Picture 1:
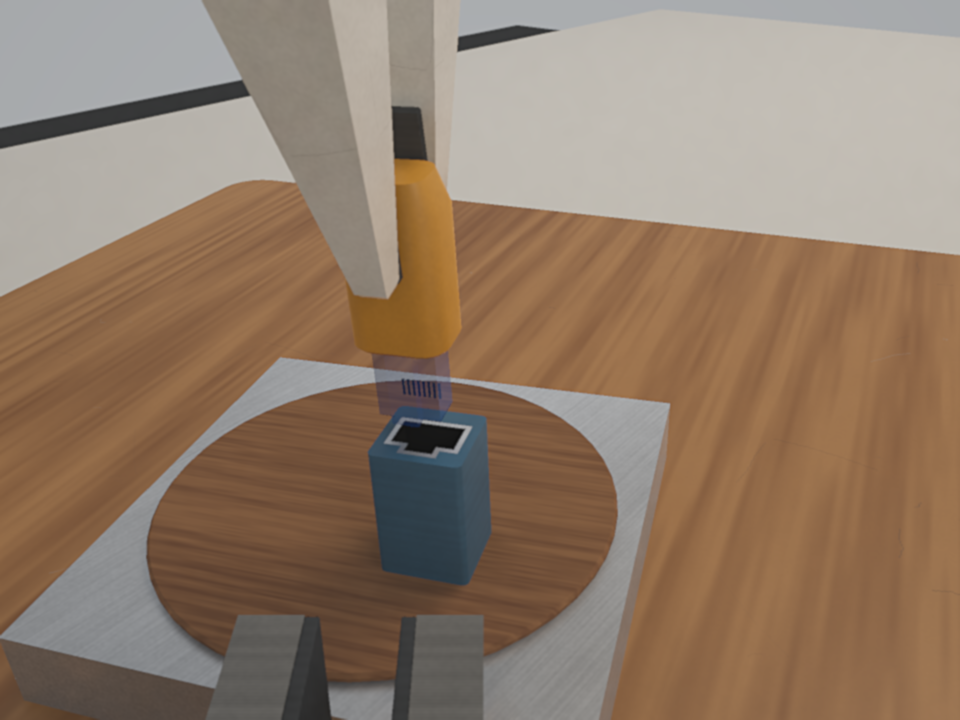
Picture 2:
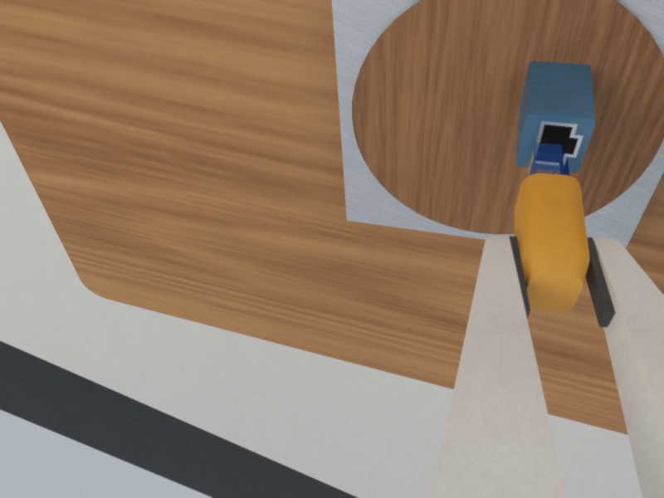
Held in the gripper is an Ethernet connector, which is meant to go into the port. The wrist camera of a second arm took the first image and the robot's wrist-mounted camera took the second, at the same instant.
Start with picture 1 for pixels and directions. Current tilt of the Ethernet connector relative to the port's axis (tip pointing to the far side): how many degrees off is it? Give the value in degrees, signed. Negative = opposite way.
3

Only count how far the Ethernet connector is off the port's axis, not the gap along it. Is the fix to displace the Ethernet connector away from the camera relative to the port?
No

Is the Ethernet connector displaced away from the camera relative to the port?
Yes

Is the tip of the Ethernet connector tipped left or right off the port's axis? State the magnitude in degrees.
1° right

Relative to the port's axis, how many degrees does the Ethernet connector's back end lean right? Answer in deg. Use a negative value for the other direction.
-1

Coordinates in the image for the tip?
[416, 408]

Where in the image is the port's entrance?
[428, 435]

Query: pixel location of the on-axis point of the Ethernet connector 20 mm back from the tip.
[405, 311]

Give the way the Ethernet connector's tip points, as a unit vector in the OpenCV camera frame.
[0.06, 0.85, 0.53]

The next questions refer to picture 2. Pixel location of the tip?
[543, 160]

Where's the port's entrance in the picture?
[553, 144]

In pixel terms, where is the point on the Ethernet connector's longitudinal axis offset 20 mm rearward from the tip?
[546, 212]

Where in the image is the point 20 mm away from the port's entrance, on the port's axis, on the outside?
[553, 194]

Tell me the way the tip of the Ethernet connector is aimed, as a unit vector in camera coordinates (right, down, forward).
[0.21, -0.74, 0.64]

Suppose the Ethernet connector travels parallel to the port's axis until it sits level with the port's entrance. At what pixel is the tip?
[543, 151]

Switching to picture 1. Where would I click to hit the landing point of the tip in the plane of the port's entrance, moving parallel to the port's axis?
[418, 427]
